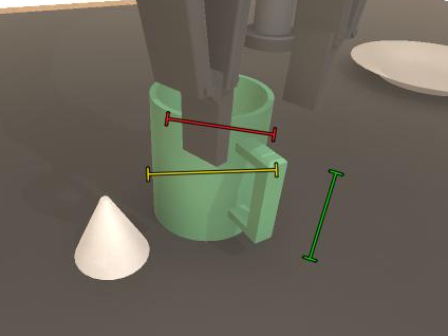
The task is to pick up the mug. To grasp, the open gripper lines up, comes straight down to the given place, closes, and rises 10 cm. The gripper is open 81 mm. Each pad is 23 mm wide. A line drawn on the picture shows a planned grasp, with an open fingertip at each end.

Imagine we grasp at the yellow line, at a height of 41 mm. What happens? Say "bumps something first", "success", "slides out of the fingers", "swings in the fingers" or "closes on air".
success
